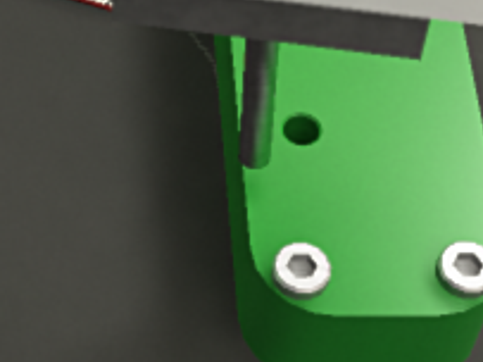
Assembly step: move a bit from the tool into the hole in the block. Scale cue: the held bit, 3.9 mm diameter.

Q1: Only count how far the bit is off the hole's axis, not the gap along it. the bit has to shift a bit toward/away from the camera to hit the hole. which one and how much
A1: away, 8 mm

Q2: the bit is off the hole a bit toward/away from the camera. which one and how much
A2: toward, 8 mm

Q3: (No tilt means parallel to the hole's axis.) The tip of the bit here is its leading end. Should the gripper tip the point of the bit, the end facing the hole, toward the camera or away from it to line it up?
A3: Away from it

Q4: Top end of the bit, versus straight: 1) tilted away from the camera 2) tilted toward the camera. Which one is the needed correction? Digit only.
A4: 2

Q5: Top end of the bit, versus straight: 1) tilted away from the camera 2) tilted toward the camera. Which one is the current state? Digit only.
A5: 1

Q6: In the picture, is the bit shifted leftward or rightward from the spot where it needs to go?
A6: It's shifted leftward.

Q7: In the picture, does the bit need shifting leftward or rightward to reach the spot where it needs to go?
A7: It needs shifting rightward.

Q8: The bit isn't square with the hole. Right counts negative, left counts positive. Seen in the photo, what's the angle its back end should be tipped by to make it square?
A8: -4°

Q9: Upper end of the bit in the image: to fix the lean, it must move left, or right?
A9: right

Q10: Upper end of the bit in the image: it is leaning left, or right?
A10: left
